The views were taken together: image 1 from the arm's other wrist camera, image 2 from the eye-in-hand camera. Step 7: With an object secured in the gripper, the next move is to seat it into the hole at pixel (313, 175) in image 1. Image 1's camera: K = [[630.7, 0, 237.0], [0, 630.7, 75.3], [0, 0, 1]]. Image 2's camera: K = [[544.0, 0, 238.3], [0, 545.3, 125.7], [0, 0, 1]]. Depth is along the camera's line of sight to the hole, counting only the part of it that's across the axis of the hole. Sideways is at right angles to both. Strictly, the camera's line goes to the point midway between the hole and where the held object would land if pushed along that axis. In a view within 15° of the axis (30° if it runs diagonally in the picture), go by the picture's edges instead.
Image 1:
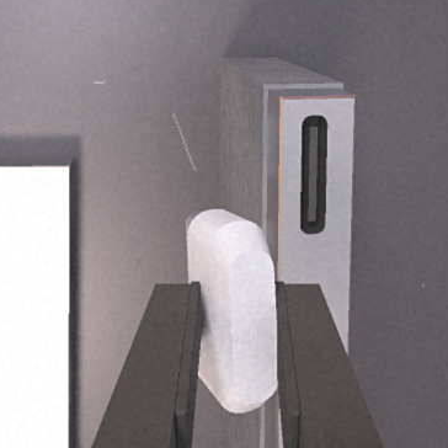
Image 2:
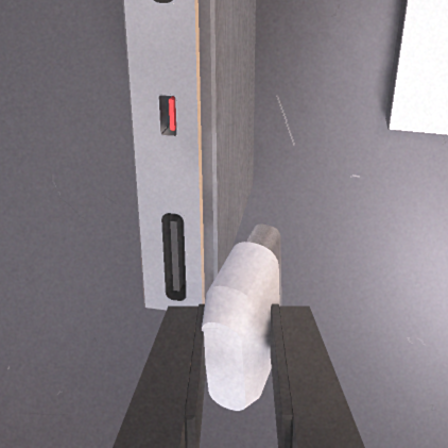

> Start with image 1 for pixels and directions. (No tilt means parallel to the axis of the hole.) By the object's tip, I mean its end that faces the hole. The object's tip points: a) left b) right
a

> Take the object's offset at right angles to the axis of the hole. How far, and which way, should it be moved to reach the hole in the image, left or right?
38 mm right

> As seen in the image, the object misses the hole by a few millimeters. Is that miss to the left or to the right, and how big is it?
To the left, 38 mm

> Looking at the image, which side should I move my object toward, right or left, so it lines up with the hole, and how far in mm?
Right, 38 mm
